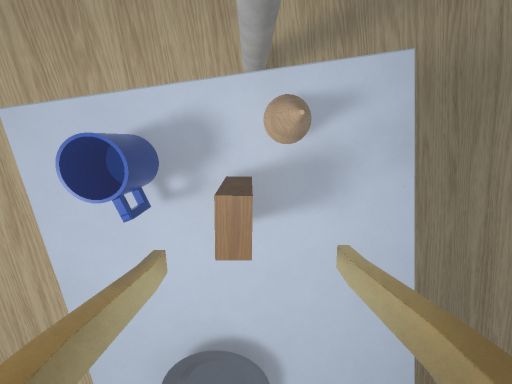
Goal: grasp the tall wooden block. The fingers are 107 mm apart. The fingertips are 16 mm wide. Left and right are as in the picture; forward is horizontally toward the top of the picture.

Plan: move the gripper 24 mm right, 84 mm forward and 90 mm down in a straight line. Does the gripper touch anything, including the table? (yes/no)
no
